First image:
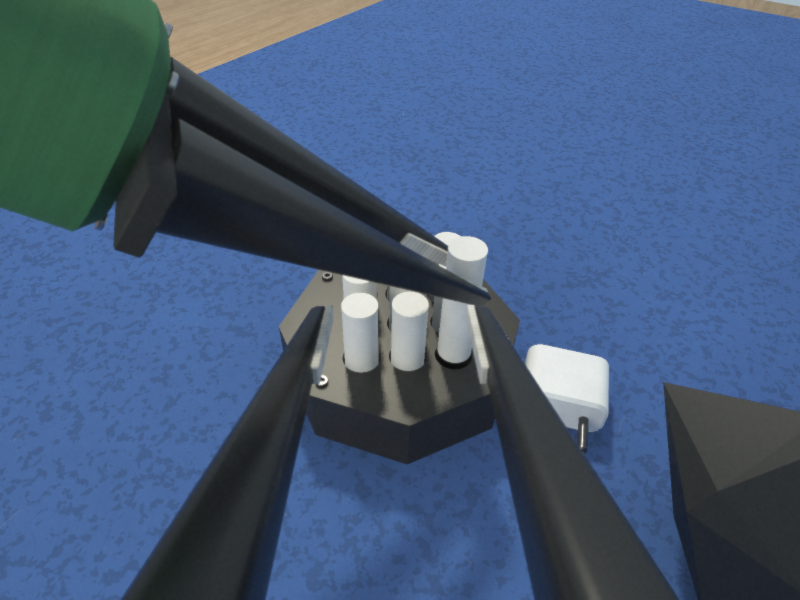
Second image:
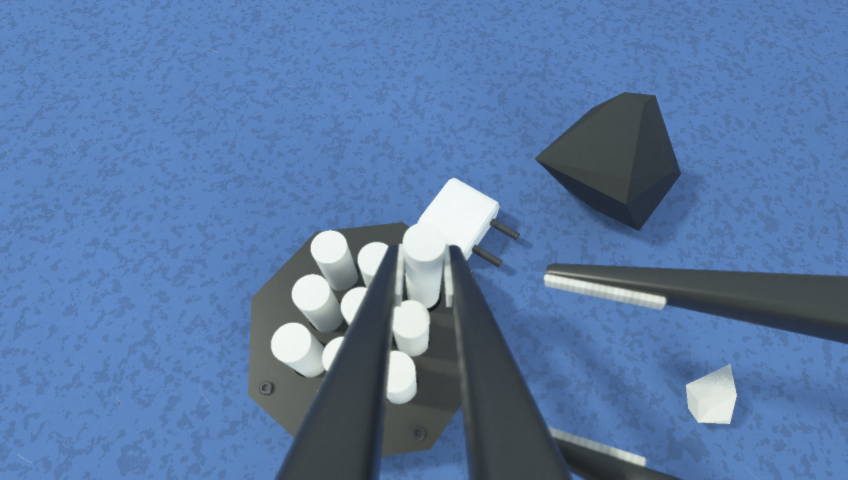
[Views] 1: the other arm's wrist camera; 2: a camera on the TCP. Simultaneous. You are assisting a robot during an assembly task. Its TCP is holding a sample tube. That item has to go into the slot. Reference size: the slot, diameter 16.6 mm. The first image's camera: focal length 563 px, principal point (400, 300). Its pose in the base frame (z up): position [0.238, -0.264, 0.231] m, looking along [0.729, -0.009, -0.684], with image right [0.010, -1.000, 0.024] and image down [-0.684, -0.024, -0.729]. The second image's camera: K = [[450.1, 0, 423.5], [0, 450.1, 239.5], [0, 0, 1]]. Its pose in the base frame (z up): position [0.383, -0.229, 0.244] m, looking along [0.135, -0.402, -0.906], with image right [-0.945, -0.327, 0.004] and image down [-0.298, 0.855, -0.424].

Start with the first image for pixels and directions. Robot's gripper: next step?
It's lined up and straight, so slide it straight in.
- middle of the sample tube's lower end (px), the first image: (454, 351)
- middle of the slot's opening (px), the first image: (453, 354)
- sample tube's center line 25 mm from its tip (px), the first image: (459, 311)
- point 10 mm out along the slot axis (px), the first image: (455, 339)
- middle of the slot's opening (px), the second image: (423, 295)
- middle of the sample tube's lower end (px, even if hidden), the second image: (423, 293)
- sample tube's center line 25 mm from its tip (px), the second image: (423, 274)
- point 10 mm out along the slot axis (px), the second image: (423, 288)
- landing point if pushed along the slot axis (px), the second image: (423, 295)
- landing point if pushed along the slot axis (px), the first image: (453, 354)
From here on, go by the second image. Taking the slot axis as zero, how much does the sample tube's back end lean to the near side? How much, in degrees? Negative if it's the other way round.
0
